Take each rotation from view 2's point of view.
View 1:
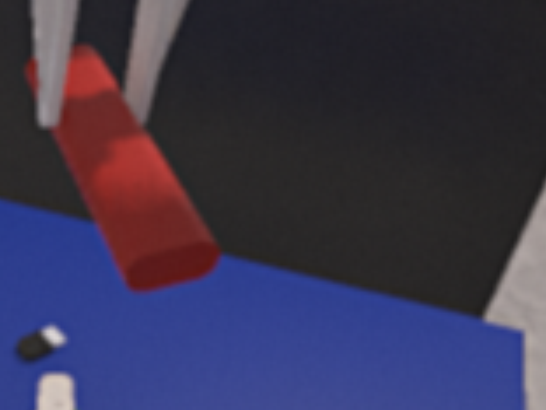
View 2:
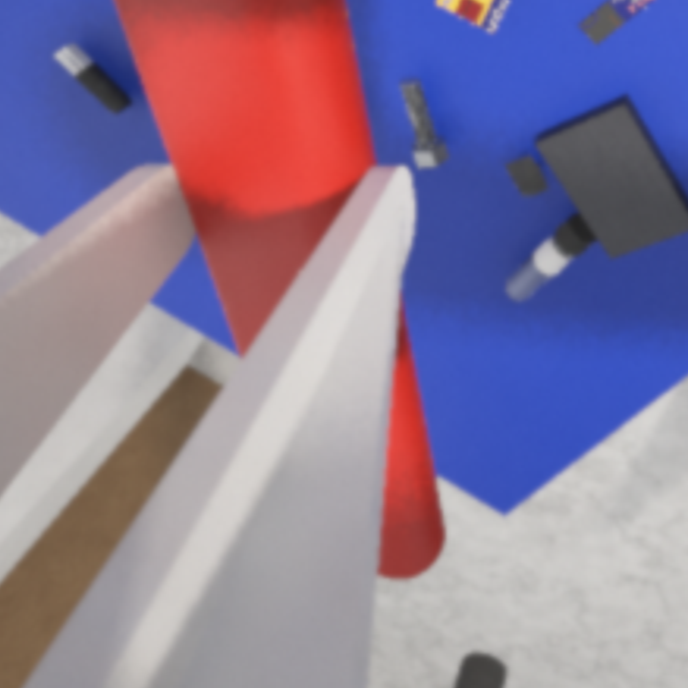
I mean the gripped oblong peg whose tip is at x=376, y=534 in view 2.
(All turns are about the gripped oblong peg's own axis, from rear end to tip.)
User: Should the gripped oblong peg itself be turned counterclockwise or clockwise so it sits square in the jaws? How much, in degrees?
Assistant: Counterclockwise, 13 degrees
